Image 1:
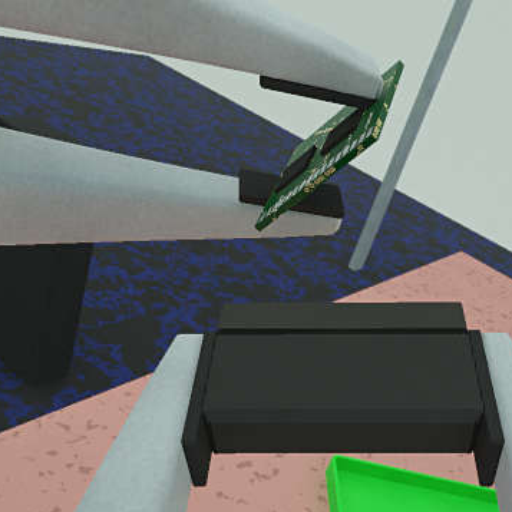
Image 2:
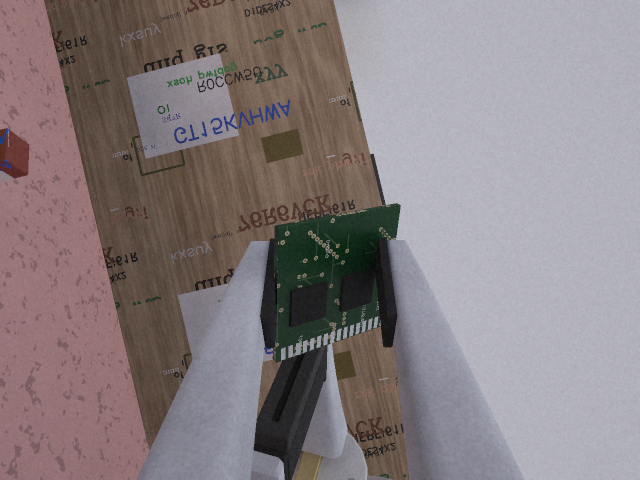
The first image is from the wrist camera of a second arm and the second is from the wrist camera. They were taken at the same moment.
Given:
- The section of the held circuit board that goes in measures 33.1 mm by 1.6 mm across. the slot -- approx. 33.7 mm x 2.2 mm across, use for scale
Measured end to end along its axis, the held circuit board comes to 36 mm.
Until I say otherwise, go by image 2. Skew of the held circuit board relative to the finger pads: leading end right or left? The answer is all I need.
Left

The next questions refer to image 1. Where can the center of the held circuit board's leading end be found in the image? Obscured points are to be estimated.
(311, 187)

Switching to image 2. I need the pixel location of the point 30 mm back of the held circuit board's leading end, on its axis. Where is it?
(340, 236)

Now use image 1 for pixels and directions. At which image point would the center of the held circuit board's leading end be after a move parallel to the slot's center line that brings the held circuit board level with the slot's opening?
(306, 265)

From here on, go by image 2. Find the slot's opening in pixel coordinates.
(293, 373)

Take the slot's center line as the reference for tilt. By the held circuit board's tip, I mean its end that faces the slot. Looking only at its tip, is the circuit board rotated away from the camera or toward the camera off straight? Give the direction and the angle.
Toward the camera, 11°

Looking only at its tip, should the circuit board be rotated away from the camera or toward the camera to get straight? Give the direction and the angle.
Away from the camera, 11°

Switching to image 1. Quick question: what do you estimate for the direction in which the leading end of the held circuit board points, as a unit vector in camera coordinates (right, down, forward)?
[-0.21, 0.68, -0.71]

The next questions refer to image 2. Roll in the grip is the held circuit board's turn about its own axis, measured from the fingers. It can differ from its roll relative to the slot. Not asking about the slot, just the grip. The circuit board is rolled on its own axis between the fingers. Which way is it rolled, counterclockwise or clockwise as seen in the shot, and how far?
Counterclockwise, 32°

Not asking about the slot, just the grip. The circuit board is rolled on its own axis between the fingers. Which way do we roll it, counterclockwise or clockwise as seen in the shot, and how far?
Clockwise, 32°

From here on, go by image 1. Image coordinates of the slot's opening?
(341, 323)

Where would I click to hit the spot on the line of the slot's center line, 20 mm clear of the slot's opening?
(341, 256)

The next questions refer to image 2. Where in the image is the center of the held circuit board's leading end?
(331, 341)

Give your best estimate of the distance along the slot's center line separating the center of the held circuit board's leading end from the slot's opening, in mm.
24.8 mm

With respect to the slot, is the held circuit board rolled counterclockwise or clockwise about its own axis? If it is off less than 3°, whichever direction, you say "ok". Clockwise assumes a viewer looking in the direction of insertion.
Clockwise

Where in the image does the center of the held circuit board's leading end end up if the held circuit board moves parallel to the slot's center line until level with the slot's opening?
(329, 399)

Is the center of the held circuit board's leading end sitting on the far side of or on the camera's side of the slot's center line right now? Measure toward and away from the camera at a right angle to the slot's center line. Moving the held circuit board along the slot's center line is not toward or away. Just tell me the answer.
Camera's side

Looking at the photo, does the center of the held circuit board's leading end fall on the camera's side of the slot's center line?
Yes

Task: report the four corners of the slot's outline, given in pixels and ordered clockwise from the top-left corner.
(306, 332), (312, 333), (278, 422), (271, 420)

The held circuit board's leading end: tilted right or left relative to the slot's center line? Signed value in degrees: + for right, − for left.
-3

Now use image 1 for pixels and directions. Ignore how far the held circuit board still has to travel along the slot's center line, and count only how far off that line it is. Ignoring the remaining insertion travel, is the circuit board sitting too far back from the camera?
No.
